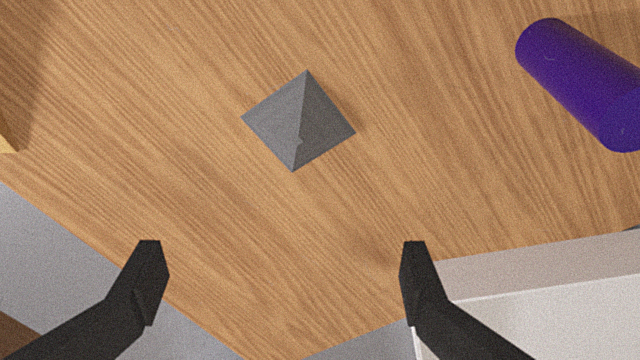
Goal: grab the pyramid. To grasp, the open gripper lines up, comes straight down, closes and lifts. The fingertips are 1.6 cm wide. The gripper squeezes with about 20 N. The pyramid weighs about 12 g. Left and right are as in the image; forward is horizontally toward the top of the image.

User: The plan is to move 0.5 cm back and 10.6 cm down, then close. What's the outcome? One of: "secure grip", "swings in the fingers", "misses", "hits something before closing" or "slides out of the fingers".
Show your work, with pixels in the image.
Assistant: Open fingertips: (226, 116) and (368, 117)
Their height above the table: 1.0 cm
Way in: clear.
The fingers overlap it by 0.7 cm from their tips.
They meet a corner or a slope.
That's too steep for friction to hold.
Answer: slides out of the fingers

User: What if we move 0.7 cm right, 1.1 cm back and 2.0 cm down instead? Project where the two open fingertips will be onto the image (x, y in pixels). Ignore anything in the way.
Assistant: (206, 239) and (407, 239)

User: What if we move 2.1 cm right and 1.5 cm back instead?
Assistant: (238, 288) and (458, 289)

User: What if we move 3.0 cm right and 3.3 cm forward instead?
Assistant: (251, 172) and (522, 173)

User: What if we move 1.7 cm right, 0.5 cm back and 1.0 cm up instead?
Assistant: (216, 293) and (459, 294)
